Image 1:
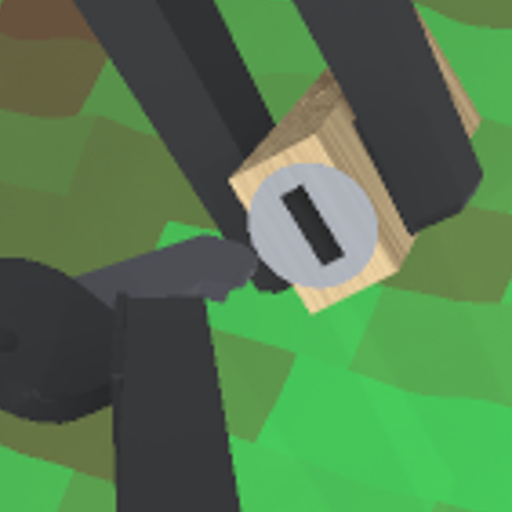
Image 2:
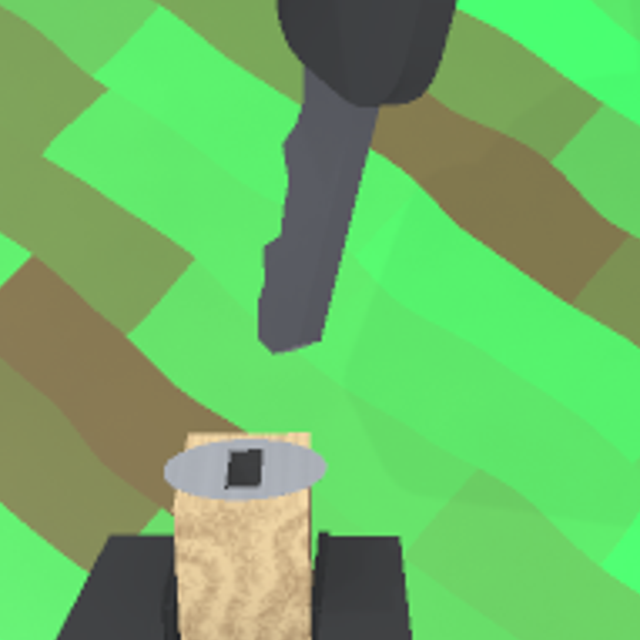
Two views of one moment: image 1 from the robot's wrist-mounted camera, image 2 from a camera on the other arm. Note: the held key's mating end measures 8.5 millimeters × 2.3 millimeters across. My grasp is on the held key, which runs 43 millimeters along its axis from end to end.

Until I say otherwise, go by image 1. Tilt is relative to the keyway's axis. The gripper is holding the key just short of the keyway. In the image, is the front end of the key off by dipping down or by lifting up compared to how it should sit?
down

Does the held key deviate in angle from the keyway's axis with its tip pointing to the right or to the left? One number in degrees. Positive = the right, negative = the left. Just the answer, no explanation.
19

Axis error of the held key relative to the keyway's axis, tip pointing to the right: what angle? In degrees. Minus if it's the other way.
19

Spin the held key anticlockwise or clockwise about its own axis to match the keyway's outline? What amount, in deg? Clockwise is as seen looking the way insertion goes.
34° clockwise

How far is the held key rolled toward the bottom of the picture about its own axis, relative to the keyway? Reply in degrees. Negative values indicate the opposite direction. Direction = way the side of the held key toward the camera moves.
-34

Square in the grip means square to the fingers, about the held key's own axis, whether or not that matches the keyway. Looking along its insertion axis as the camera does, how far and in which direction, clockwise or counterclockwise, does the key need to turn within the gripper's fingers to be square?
It needs to turn 27° counterclockwise in the fingers.

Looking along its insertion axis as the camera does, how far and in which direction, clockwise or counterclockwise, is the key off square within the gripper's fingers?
It's 27° clockwise off square in the fingers.

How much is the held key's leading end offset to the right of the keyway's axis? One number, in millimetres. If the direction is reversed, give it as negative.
-3.9

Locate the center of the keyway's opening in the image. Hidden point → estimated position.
(312, 225)

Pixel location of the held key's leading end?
(247, 259)

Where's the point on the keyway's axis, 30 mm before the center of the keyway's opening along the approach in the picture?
(237, 332)

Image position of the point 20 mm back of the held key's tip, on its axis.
(129, 302)

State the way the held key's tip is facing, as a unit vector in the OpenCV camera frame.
[0.58, -0.24, 0.78]

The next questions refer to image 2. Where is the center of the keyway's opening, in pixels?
(244, 468)

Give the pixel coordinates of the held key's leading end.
(276, 344)

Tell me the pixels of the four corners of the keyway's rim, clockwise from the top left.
(230, 450), (263, 449), (260, 488), (225, 488)

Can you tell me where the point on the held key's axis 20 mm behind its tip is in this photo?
(325, 137)

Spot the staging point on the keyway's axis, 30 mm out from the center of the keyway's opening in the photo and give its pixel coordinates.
(235, 133)

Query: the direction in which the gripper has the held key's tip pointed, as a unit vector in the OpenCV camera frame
[-0.23, 0.74, 0.63]

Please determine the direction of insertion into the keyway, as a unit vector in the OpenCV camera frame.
[0.00, 0.90, 0.43]

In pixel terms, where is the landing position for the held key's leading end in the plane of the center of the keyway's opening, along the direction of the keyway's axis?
(279, 478)

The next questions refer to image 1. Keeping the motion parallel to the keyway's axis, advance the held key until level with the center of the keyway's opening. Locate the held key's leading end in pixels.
(277, 219)
